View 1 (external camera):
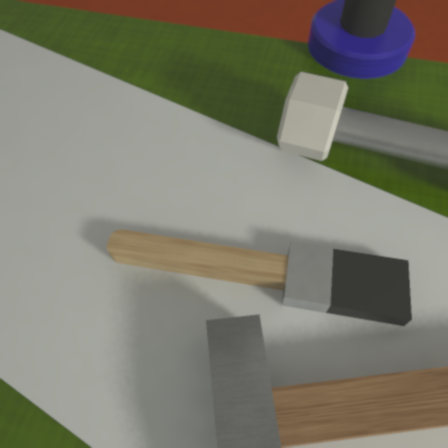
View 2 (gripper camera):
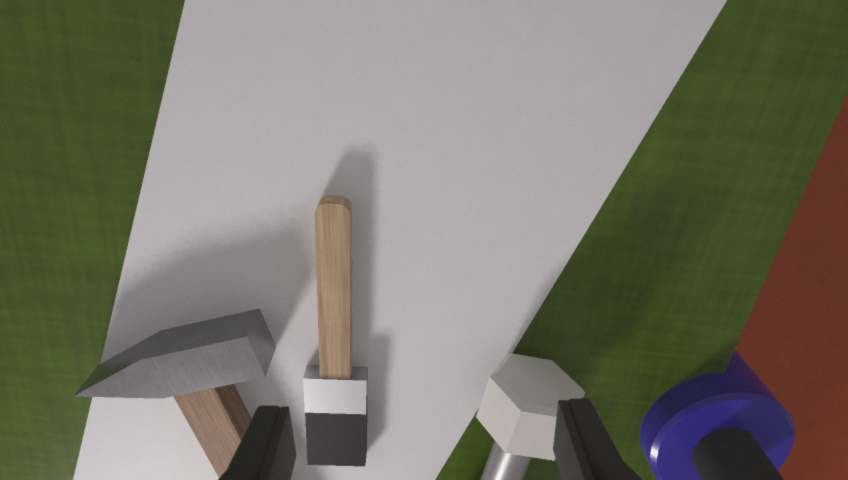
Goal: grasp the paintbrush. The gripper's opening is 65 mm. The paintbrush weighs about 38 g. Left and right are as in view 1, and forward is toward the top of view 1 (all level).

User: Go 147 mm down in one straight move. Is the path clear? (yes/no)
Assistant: yes
